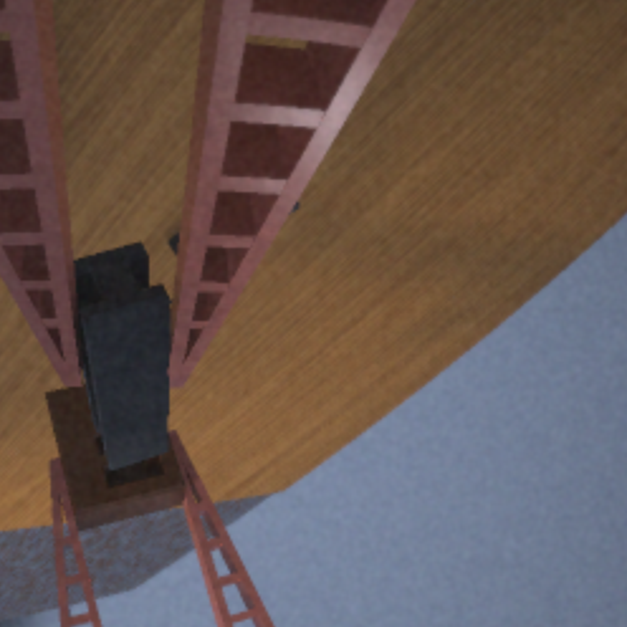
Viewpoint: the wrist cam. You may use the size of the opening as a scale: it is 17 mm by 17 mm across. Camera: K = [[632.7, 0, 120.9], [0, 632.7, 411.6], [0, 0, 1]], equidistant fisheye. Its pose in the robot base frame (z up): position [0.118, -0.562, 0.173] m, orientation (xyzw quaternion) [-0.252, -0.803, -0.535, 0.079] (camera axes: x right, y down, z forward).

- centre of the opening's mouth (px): (129, 454)
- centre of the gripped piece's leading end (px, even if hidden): (129, 437)
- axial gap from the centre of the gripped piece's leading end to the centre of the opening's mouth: 28.9 mm
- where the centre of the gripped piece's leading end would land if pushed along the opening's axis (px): (130, 480)

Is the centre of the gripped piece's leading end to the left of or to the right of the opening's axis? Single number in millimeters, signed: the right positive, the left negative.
0.1

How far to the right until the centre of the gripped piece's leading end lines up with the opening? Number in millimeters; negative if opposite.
-0.1

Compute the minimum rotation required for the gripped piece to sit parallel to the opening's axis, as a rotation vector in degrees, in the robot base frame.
[-1, 0, -2]

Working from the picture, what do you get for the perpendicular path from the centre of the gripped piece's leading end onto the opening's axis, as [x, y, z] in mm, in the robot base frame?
[-3.0, 1.3, -7.9]

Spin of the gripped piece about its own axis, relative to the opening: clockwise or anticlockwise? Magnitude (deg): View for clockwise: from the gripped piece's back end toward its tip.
4° anticlockwise

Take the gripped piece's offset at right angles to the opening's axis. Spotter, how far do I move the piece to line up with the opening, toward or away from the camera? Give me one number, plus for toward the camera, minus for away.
-8.6 mm

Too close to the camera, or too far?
Too close.

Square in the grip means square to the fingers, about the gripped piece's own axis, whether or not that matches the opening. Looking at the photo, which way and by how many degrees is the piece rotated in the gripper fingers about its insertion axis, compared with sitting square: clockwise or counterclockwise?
counterclockwise, 19°

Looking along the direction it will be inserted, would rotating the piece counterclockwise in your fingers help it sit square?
No

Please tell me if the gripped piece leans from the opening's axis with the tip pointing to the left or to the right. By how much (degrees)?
2° right

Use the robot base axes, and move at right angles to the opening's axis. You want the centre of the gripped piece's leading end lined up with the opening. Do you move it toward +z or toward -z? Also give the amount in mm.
7.9 mm -z

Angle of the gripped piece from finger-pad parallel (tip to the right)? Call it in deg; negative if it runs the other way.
3
